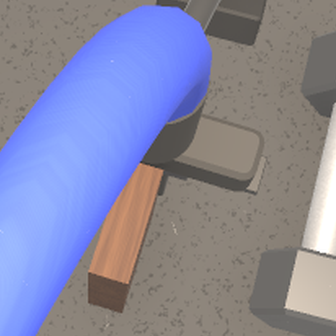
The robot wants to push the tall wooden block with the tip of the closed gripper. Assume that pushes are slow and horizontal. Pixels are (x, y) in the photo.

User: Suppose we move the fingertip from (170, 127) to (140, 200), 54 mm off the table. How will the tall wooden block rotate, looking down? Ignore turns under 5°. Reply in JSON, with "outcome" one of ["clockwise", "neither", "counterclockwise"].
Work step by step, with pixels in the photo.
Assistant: In the photo, it goes mostly down.
The center of mass is at (123, 240).
The push's line passes through the center of mass.
Pushing down, through the center of mass, slides it with almost no turn.
Answer: {"outcome": "neither"}
